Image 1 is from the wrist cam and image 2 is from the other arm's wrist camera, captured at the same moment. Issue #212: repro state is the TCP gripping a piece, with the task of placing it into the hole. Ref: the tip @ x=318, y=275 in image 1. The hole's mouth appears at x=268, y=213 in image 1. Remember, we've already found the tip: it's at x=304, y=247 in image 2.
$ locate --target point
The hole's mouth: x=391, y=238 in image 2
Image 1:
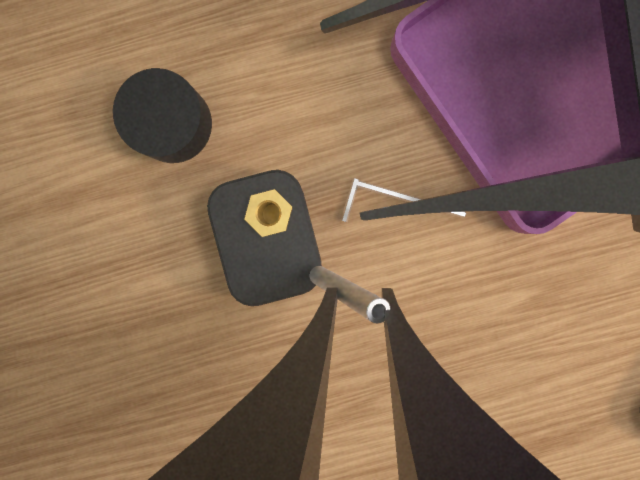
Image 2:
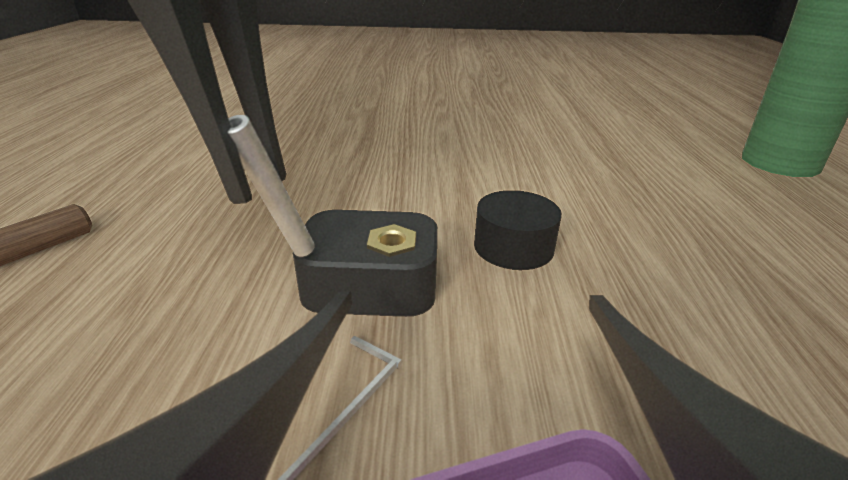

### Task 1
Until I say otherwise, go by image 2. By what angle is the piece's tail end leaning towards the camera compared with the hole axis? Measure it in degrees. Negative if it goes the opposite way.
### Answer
15

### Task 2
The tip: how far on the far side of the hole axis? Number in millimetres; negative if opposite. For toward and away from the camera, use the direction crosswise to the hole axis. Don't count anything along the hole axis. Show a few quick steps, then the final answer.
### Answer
Tip at x=304, y=247, hole at x=391, y=238
Gap along the axis ≈ 3.2 mm
Pushed straight in, it lands at x=305, y=255
Its miss has a component of 10.8 px closer to the camera
Scale that way ≈ 1.51 px/mm
Offset = 10.8 / 1.51 = 7.2 mm
Final answer: -7.2

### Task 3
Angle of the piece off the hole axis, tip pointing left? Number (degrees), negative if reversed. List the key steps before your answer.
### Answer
Tip at x=304, y=247
50 mm back along its center line: x=239, y=132
If it were straight, that would be at x=284, y=105
The difference has a component of 42.0 px left
At about 3.69 px/mm, that's 42.0 / 3.69 = 11.4 mm
Its tail end leans asin(11.4 / 50) = 13° that way, so its tip points right
Final answer: -13

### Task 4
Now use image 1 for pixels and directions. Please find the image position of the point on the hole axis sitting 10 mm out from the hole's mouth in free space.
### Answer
x=265, y=212

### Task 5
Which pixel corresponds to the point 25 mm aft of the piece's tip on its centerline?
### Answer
x=342, y=289

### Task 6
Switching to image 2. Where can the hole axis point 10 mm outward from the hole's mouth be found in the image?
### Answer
x=391, y=214

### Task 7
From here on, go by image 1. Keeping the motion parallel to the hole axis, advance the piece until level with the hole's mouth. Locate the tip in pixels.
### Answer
x=318, y=274

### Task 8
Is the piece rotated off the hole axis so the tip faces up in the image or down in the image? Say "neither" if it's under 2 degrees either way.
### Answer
Up
